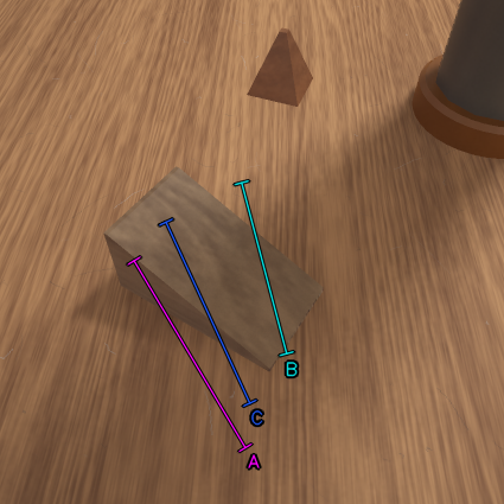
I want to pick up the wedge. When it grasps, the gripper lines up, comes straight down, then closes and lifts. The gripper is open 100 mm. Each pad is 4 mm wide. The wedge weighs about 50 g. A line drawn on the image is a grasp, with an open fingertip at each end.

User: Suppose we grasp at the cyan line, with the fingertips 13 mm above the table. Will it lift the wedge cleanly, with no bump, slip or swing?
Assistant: No
